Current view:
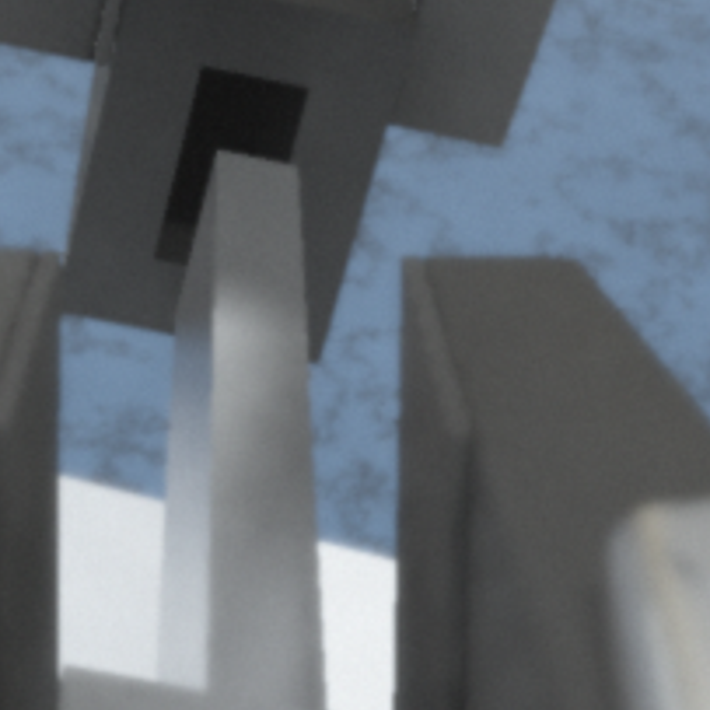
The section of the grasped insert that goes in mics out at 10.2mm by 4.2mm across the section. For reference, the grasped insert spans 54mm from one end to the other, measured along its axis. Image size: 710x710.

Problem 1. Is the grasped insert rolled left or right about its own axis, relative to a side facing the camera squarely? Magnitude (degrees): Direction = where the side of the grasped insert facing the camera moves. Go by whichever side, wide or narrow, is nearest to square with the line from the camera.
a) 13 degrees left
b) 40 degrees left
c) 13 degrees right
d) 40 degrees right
c
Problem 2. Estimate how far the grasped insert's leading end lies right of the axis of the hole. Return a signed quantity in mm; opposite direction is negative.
0.3
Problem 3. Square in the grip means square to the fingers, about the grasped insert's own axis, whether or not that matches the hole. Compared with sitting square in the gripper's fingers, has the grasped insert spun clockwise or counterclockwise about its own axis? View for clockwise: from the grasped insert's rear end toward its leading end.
Clockwise
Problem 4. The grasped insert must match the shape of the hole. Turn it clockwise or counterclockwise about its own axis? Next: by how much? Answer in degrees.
0 degrees
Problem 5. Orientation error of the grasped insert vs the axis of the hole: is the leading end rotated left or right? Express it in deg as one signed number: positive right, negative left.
0
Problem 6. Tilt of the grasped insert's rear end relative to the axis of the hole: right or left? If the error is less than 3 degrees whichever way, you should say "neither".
neither
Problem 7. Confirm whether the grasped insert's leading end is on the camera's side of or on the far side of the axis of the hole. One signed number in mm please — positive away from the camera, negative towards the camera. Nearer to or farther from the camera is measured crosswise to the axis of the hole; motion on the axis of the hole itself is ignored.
3.9
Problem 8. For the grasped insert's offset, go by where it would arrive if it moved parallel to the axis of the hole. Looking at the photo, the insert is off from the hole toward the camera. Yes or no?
No
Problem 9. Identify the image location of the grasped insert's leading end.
(235, 242)
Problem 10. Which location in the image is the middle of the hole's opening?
(230, 175)
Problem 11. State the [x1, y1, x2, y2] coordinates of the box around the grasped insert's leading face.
[175, 150, 297, 331]
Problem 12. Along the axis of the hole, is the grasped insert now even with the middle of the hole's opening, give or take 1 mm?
Yes
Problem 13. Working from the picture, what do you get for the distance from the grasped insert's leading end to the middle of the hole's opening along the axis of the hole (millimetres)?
0.2 mm
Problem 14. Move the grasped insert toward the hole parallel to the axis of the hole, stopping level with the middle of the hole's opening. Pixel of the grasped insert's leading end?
(235, 240)
